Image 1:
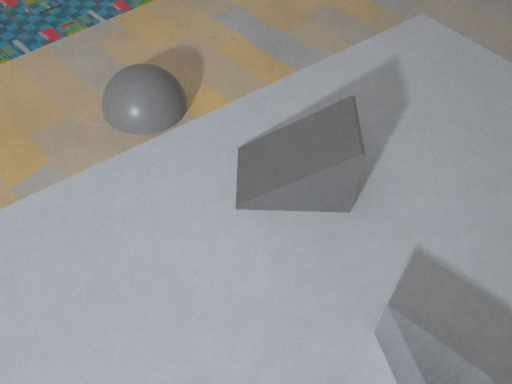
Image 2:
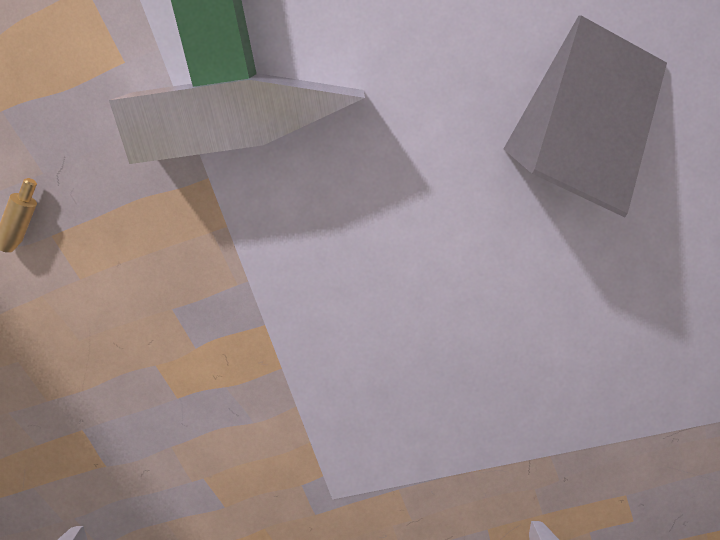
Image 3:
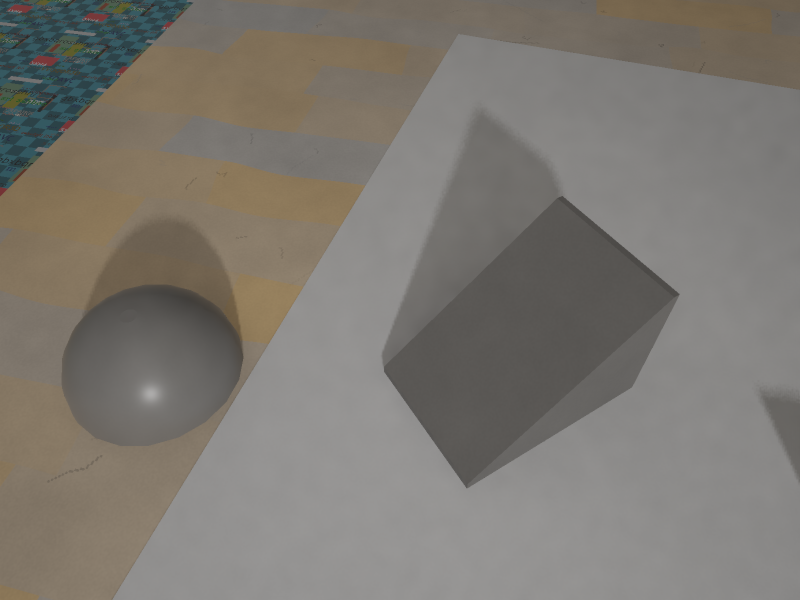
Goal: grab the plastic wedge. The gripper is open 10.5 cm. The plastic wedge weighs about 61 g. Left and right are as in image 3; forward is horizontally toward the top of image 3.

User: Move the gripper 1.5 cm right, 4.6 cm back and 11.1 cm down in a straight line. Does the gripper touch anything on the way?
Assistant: No
